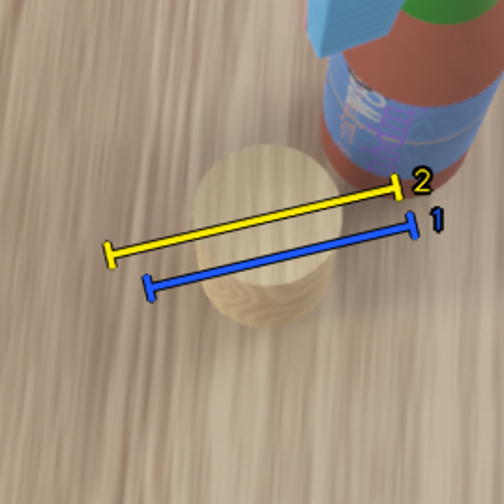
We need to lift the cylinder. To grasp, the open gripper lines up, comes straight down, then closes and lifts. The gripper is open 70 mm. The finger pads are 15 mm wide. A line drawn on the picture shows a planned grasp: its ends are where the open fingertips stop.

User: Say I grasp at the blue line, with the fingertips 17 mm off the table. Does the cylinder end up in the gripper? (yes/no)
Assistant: yes
